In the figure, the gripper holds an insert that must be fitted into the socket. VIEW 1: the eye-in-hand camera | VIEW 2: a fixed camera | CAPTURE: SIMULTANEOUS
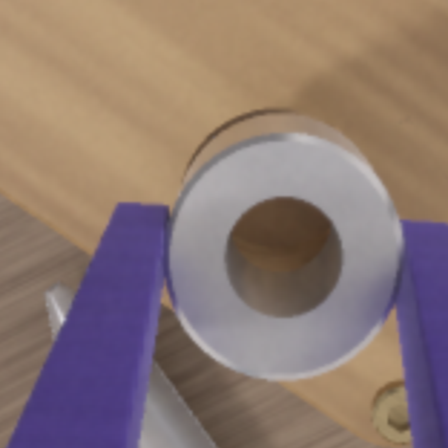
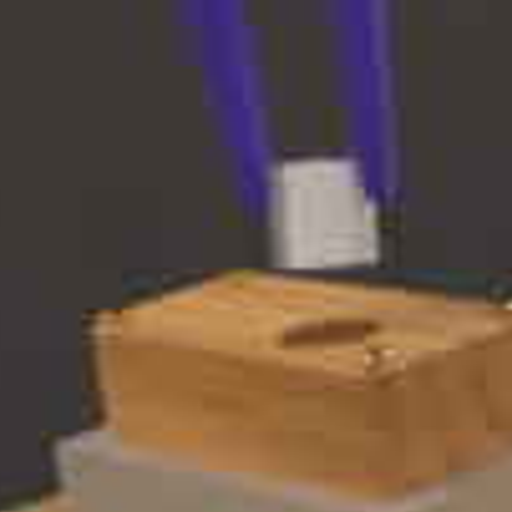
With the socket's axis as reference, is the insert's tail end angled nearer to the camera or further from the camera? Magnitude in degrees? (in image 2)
11.1° further

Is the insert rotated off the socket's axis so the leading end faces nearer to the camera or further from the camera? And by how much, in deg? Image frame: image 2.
11.1° nearer

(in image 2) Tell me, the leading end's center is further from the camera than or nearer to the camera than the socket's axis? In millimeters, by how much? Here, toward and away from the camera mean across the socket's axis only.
2.7 mm further

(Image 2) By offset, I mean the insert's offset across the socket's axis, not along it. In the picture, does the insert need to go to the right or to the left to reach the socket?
It needs to go to the left.

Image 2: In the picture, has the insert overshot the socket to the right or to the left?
It has overshot to the right.

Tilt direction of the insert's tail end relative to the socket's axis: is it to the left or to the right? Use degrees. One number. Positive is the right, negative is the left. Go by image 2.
3.3

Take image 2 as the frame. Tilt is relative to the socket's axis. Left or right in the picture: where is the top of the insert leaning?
Right
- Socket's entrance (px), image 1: (276, 202)
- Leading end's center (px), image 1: (280, 219)
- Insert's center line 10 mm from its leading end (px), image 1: (282, 237)
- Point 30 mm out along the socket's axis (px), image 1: (277, 326)
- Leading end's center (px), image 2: (325, 265)
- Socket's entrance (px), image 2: (329, 332)
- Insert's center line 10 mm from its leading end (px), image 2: (321, 212)
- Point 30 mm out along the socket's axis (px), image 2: (308, 179)
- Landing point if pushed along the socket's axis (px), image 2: (334, 328)
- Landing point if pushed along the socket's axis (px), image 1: (279, 176)

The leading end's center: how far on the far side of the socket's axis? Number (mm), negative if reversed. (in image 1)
-2.8

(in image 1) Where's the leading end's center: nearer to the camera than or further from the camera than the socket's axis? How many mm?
2.8 mm nearer
